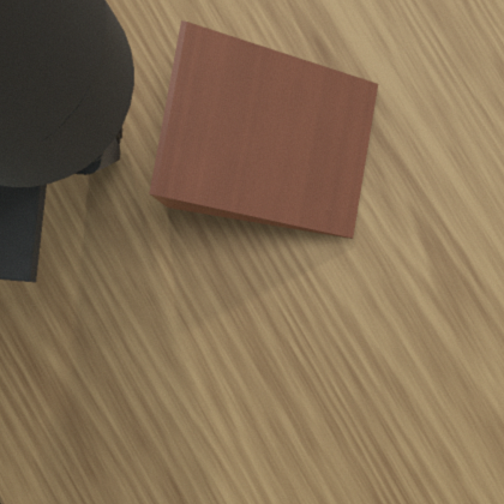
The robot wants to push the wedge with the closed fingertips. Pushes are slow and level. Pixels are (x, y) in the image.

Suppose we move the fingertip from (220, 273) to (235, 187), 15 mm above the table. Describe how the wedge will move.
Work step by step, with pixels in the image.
In the image, it goes mostly up.
The center of mass is at (244, 134).
The push's line passes through the center of mass.
Pushing up, through the center of mass, slides it with almost no turn.
Answer: It slides along with almost no turn.
